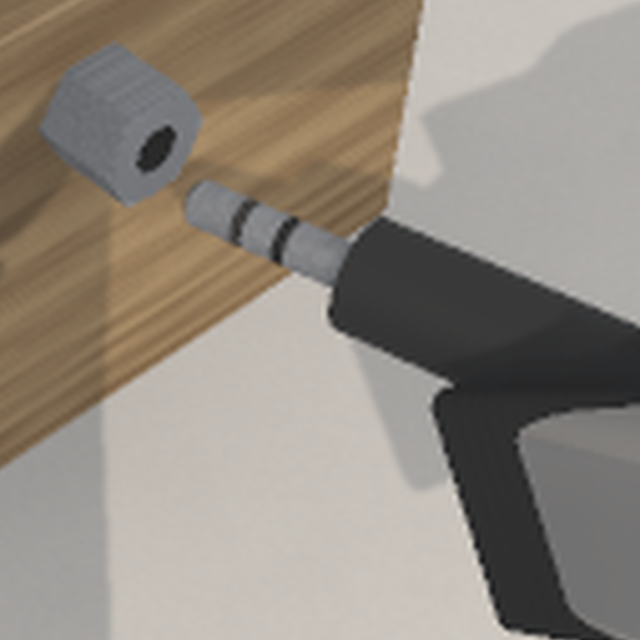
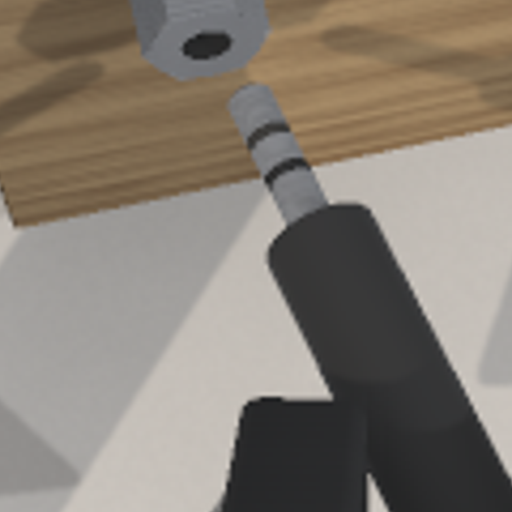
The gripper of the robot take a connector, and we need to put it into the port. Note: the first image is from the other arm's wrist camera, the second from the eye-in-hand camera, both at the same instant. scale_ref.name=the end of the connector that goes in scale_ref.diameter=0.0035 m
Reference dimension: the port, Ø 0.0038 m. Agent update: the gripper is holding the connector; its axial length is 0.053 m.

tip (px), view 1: (192, 199)
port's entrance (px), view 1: (155, 149)
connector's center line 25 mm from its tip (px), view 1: (502, 336)
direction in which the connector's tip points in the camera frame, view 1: [-0.78, -0.41, 0.47]
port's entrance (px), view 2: (207, 45)
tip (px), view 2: (246, 94)
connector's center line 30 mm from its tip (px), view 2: (410, 418)
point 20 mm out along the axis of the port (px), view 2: (262, 282)
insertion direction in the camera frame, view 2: [-0.23, -0.89, 0.40]
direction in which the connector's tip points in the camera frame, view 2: [-0.42, -0.80, 0.43]
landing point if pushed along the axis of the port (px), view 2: (241, 72)
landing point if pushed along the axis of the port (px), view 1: (173, 186)

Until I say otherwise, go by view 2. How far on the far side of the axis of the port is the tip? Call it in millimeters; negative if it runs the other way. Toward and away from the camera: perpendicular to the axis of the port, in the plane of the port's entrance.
4.9

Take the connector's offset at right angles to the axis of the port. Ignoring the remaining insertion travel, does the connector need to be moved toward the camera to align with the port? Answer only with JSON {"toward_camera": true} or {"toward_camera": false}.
{"toward_camera": true}

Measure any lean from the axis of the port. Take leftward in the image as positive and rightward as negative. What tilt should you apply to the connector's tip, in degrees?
-11°

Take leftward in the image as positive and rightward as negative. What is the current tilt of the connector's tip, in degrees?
11°

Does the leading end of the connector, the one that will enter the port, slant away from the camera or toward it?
away

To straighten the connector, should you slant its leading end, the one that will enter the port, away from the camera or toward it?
toward

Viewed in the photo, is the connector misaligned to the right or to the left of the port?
Right

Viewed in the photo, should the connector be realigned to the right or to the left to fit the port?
Left

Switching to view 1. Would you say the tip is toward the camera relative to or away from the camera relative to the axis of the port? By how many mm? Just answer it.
away, 5.1 mm

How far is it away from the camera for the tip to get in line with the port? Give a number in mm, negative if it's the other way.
-5.1

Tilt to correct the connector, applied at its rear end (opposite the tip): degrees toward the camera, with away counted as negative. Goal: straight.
4°

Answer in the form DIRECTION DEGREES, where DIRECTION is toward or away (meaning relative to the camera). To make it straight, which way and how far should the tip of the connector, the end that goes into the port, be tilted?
away 4
